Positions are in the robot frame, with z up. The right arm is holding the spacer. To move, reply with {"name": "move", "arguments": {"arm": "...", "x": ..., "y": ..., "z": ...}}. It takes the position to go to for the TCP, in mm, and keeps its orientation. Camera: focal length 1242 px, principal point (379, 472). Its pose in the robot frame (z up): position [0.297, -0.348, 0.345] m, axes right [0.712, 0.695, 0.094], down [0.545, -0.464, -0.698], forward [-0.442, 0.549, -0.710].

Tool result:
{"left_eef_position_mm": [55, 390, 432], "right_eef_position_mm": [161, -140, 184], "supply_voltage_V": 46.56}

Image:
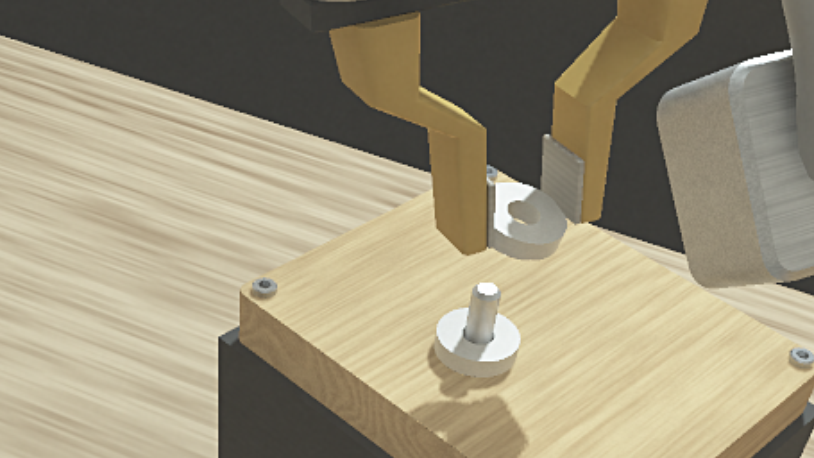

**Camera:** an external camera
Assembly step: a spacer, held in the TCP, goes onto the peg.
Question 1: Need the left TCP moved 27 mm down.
{"name": "move", "arguments": {"arm": "left", "x": 55, "y": 390, "z": 405}}
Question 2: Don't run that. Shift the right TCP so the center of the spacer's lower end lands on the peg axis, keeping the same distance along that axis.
{"name": "move", "arguments": {"arm": "right", "x": 159, "y": -144, "z": 184}}
